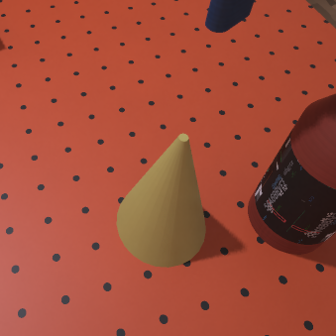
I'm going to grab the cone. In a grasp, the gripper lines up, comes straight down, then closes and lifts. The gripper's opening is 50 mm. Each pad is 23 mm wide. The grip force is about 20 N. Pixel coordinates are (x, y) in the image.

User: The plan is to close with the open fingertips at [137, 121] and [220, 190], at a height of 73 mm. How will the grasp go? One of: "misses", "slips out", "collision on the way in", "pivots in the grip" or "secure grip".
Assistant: secure grip
